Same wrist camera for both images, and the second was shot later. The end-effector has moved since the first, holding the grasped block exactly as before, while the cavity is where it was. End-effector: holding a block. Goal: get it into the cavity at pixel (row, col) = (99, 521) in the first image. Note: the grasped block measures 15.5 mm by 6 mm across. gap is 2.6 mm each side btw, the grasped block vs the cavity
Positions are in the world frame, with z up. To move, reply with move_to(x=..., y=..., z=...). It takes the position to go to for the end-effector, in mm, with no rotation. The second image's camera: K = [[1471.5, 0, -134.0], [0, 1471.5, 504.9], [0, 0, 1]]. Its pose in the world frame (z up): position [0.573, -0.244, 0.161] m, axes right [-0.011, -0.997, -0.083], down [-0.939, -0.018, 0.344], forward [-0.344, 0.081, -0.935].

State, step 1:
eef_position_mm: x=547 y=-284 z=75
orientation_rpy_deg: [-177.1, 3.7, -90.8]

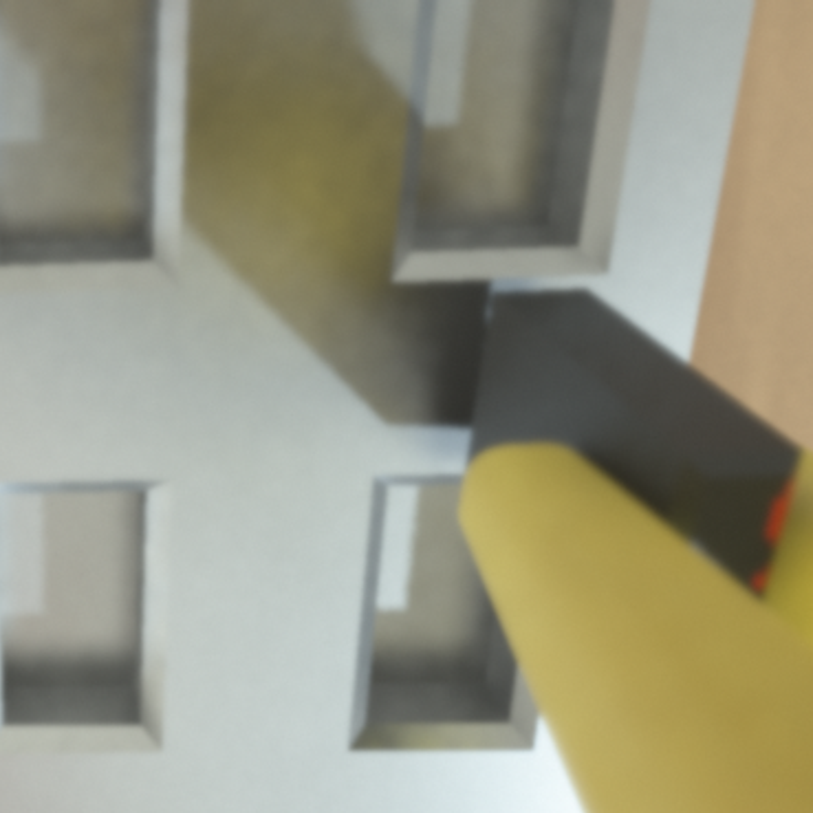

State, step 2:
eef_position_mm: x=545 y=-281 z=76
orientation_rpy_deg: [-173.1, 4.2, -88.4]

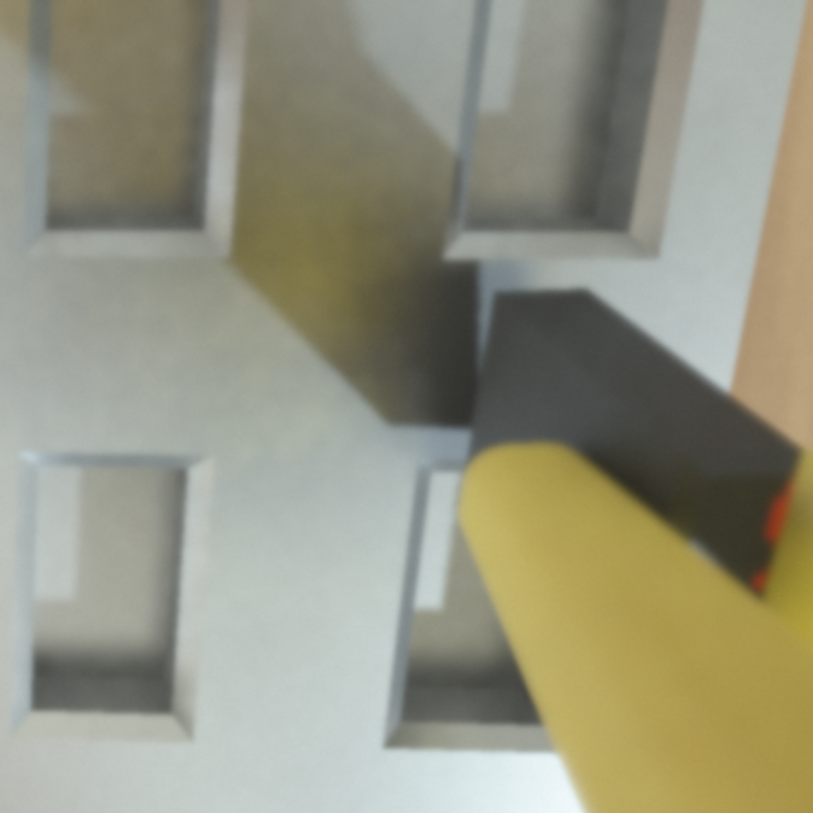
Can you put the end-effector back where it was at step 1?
move_to(x=547, y=-284, z=75)
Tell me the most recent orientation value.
[-173.1, 4.2, -88.4]
